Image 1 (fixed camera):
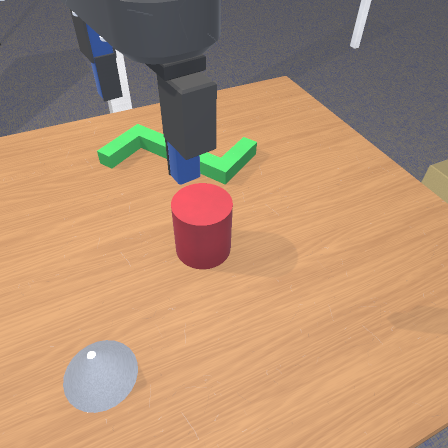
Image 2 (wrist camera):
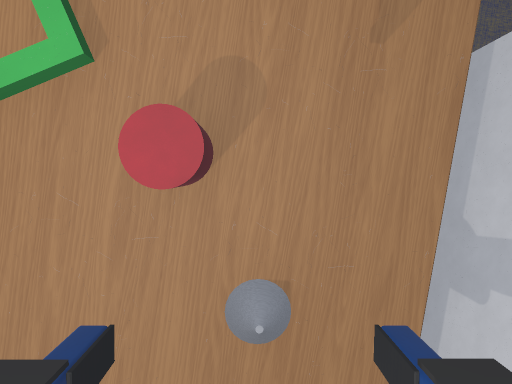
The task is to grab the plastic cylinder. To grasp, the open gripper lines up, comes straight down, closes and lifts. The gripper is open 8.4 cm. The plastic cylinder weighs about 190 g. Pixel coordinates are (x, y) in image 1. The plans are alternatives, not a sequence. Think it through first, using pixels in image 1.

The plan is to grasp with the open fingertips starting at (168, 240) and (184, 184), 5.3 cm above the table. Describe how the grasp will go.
Way in: clear.
The fingers overlap it by 1.6 cm from their tips.
They meet a corner or a slope.
That's too steep for friction to hold.
Answer: It slips out as the fingers close.

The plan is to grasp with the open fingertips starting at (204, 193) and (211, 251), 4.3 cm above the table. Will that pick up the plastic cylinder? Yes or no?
Way in: clear.
The fingers overlap it by 2.6 cm from their tips.
Width at the pads: 6.1 cm
Once gripped, the pads press on it head-on.
Weight: about 190 g
Center of mass: (202, 226), 0.6 cm horizontally from the middle of where it's gripped
The pads can hold that.
Answer: Yes
